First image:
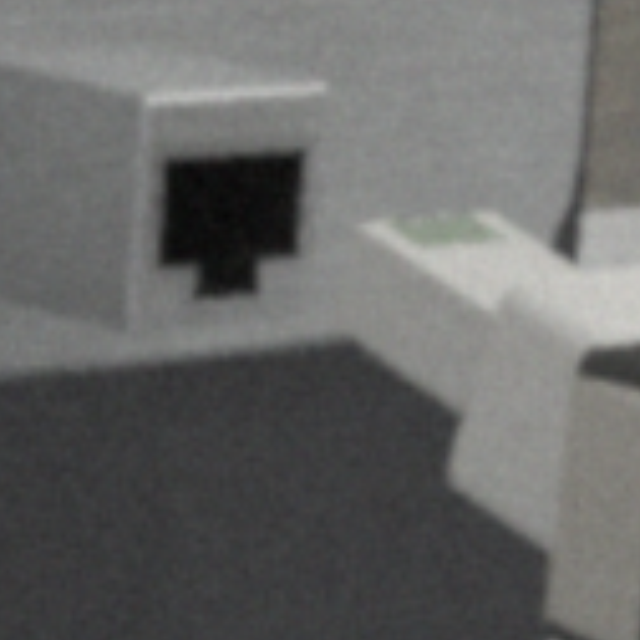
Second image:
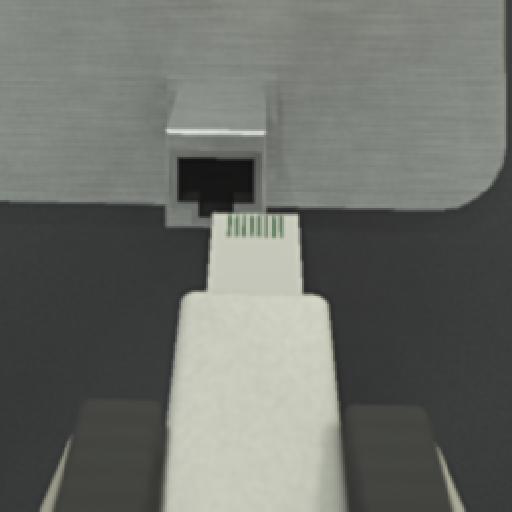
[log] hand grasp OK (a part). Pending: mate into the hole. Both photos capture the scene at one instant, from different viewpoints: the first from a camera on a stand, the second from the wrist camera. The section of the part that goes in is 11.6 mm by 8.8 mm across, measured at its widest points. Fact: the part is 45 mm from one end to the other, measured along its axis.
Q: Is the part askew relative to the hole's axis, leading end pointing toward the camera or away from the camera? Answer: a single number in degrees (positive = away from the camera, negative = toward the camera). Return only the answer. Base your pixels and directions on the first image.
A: -4
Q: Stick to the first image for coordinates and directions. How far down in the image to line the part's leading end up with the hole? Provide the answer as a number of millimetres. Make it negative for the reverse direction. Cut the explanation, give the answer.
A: -0.7
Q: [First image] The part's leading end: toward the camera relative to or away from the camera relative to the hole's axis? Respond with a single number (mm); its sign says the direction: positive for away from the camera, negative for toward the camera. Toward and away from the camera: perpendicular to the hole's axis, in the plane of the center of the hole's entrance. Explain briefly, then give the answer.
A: The first image: leading end at [409, 264], hole at [231, 208]
The second image: leading end at [255, 232], hole at [215, 180]
Let g be the gap along the axis, d the offset away from the first image's camera, and s the offset downward in the first image
s ≈ 0.7 mm
In the first image it looks 11.5 mm out along the axis: 0.7 g + 0.71 d = 11.5
In the second image it looks 6.4 mm across the axis (right is positive): 0.99 d - 0.12 s = 6.4
Solving: g = 9.8 mm, d = 6.5 mm
Answer: 6.5
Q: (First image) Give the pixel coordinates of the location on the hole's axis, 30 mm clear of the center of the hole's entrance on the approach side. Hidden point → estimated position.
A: [573, 294]
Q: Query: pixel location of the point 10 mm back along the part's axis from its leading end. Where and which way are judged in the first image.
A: [514, 334]
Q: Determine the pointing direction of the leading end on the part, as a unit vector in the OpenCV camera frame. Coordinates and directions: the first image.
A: [-0.72, -0.44, 0.54]
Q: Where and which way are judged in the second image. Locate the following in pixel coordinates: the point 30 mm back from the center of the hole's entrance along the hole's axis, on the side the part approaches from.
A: [199, 317]
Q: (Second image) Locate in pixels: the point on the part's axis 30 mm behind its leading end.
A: [253, 485]
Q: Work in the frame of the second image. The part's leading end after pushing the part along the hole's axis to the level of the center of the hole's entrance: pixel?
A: [256, 195]
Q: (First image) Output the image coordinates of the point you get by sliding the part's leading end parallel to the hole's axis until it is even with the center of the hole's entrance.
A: [301, 236]
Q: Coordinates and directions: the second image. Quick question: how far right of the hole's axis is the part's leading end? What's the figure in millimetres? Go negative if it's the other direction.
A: 6.3
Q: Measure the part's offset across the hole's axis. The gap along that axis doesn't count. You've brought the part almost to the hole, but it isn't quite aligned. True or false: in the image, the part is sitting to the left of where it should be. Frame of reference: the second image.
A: False
